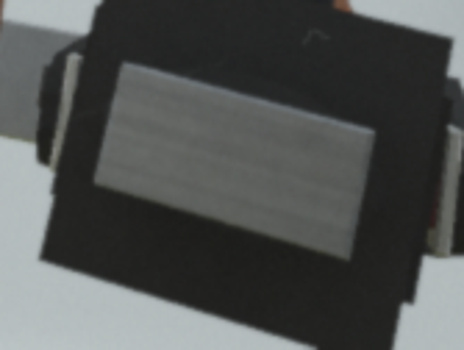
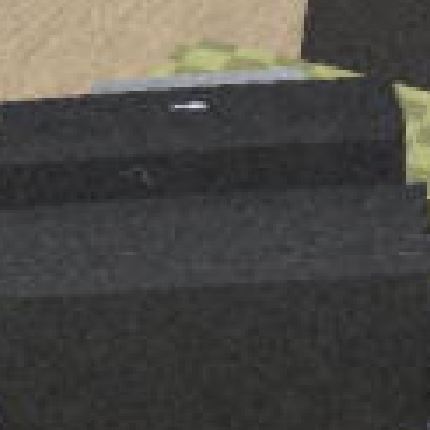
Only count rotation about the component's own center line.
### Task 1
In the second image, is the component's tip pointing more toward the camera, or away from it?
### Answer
Away

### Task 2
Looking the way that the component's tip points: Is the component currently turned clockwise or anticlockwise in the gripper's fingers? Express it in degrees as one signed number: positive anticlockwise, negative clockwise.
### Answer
+4

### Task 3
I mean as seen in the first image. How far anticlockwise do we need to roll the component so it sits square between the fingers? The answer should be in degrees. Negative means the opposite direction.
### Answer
+4
